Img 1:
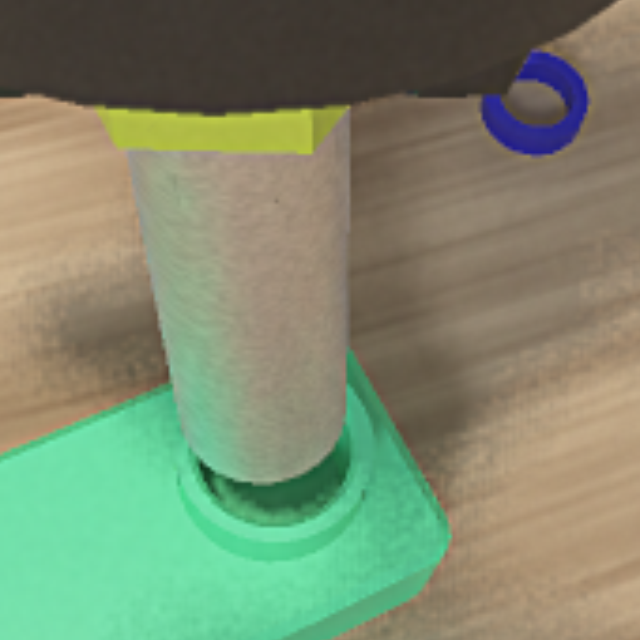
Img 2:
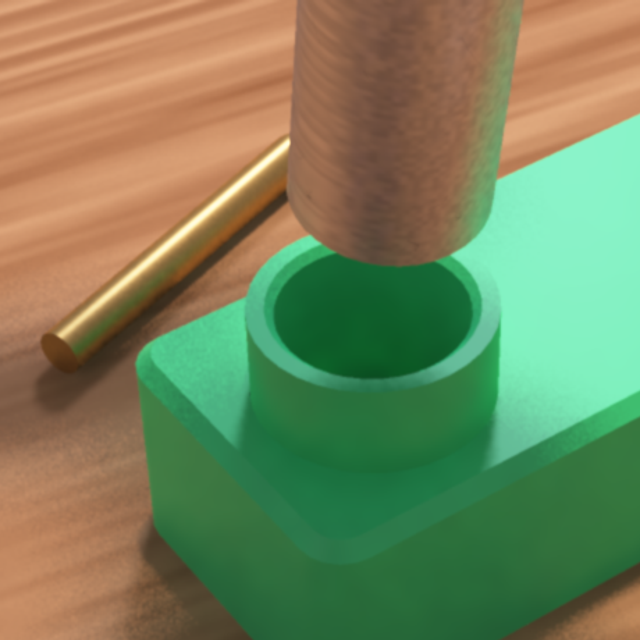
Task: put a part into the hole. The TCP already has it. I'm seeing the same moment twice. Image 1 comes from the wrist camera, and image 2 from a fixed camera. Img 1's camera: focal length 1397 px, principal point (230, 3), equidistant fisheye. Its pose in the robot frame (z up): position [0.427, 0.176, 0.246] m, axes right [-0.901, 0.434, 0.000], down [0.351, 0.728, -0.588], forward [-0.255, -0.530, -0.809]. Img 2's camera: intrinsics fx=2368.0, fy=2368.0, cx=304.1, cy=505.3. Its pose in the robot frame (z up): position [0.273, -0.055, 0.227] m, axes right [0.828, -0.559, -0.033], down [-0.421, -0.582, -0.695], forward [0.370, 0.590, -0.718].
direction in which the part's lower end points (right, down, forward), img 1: [0.06, 0.69, 0.72]
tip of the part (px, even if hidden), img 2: (388, 202)
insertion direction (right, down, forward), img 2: [0.03, 0.70, 0.72]
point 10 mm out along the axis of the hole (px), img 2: (371, 239)
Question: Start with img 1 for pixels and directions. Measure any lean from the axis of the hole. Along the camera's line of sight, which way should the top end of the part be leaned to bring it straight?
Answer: Toward the camera
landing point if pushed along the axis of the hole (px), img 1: (260, 446)
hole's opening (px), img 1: (274, 446)
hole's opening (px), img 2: (372, 304)
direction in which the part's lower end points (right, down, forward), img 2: [-0.05, 0.60, 0.80]
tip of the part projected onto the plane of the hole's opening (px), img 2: (389, 302)
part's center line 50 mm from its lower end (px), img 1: (244, 213)
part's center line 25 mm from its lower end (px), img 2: (406, 34)
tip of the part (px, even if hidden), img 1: (263, 414)
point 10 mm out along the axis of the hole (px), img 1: (276, 425)
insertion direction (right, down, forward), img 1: [0.00, 0.59, 0.81]
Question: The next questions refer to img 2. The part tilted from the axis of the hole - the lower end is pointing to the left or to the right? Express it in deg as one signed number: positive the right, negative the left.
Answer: -5
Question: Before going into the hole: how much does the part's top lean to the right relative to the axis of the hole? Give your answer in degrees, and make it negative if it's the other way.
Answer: 5
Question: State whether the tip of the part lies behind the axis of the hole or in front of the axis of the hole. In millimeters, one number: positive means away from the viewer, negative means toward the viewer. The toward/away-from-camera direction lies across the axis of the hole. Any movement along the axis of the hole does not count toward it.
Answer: 0.3
